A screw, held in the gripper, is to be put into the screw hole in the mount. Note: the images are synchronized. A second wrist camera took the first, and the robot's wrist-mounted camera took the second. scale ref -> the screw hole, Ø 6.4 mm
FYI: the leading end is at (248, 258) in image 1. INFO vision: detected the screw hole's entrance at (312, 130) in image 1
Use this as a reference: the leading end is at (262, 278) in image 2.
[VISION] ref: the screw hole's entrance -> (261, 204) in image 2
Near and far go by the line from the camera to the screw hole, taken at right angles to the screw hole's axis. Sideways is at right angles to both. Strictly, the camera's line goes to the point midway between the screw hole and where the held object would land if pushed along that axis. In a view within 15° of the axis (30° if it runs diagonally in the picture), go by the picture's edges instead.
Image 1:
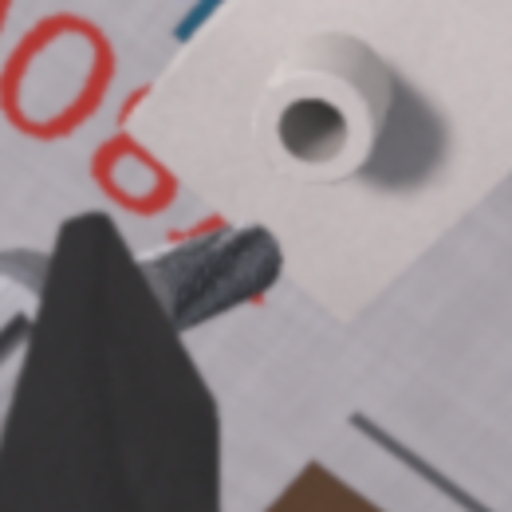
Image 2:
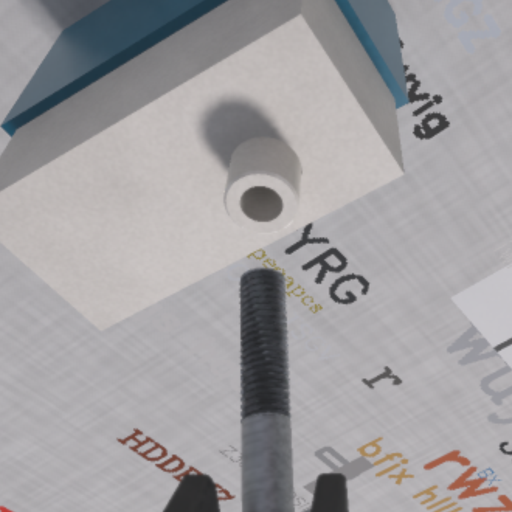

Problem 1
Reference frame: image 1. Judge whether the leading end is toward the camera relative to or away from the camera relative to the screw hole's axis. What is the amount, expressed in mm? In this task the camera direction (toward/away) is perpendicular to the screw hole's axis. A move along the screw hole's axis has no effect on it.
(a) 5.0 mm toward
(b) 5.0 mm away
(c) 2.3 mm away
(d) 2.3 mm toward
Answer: c
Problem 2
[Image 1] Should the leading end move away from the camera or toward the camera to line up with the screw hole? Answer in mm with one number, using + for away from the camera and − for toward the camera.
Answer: -2.3
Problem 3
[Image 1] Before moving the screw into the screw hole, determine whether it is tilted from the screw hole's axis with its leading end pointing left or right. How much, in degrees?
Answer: right, 15.5 degrees
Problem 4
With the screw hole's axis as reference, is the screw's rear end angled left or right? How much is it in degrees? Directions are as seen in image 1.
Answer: left, 15.5 degrees
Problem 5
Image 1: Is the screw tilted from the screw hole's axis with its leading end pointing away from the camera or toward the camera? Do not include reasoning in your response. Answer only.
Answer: away
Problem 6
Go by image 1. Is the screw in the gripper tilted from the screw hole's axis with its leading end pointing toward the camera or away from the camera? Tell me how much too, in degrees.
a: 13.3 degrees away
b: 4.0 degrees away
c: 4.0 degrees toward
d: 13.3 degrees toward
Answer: a
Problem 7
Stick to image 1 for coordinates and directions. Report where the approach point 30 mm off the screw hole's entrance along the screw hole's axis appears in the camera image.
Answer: (231, 296)
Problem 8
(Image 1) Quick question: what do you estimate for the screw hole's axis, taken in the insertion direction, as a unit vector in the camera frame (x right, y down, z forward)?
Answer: [0.17, -0.29, 0.94]
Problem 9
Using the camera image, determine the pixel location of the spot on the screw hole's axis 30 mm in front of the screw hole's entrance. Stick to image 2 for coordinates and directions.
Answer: (245, 336)
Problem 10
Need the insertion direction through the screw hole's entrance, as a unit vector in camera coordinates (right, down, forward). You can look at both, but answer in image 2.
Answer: [-0.10, -0.65, 0.75]
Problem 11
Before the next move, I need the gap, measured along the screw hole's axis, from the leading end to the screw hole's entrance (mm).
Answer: 20.5 mm
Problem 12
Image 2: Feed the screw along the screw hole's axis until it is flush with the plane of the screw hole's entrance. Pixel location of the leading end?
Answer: (271, 194)
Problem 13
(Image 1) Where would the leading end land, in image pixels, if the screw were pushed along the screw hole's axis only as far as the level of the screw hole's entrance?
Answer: (301, 150)
